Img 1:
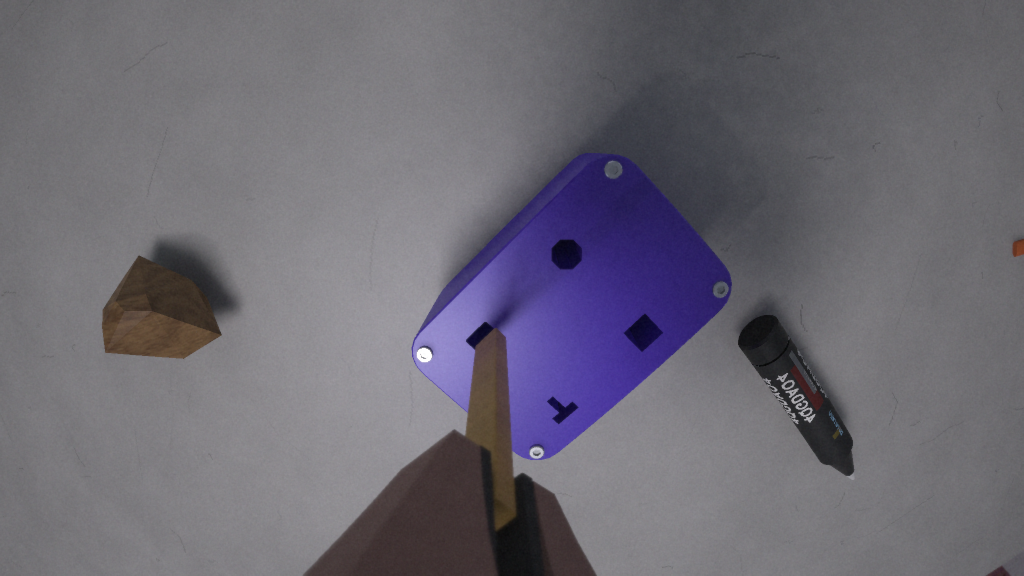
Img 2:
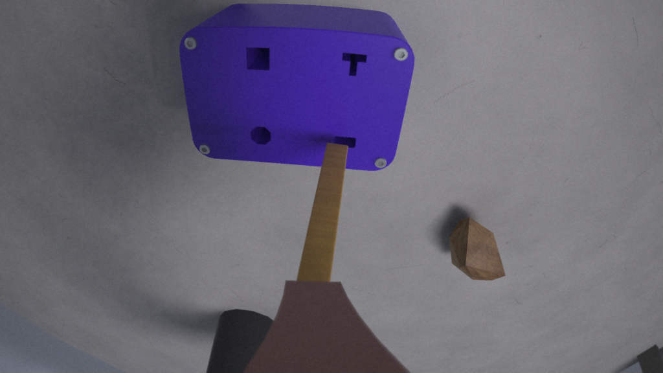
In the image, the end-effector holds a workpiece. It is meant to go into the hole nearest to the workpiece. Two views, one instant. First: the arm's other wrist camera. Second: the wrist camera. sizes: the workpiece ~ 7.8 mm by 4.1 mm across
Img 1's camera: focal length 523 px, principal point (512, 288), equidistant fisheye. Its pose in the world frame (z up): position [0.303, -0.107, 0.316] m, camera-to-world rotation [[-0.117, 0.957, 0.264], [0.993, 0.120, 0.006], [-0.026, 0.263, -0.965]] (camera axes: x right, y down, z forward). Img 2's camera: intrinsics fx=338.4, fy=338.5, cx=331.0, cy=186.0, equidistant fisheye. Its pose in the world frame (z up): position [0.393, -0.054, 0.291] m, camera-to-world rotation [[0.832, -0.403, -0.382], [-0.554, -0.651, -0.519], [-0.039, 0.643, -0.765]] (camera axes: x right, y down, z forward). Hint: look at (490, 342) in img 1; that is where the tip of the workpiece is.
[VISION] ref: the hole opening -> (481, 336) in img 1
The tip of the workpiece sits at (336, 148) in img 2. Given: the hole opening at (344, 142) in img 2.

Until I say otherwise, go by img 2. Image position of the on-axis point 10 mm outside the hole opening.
(344, 157)
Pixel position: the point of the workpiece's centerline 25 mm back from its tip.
(328, 193)
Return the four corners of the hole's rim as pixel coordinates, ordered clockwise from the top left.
(334, 136), (356, 137), (355, 148), (333, 146)
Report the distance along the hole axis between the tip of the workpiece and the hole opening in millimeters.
7.3 mm
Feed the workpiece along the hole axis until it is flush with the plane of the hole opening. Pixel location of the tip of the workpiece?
(337, 138)
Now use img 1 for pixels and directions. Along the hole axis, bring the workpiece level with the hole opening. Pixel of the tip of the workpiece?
(492, 332)
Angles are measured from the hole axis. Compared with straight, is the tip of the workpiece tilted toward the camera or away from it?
The tip is tilted 3° away from the camera.
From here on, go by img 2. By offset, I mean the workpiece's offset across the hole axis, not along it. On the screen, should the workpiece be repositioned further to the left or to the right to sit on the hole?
It should be repositioned further to the right.
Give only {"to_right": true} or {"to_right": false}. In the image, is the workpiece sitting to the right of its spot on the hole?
{"to_right": false}
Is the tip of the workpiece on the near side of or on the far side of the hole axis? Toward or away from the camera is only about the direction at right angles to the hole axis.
near side
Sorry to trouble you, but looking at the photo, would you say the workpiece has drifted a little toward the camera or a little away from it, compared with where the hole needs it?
toward
